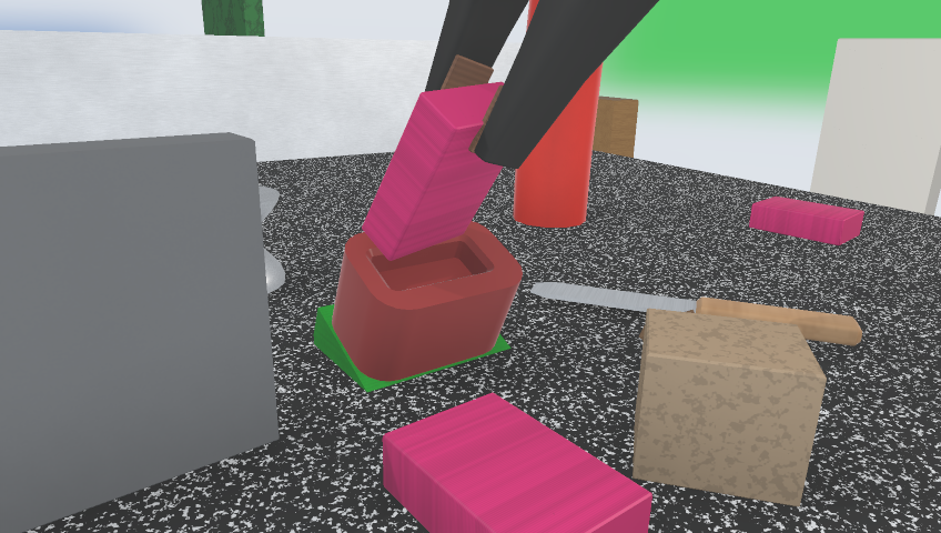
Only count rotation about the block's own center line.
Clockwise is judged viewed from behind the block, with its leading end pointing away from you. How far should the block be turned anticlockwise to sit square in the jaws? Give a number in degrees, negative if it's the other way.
-14.2
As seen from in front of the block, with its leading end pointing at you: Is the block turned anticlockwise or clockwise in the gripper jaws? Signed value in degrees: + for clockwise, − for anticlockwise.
+14.2
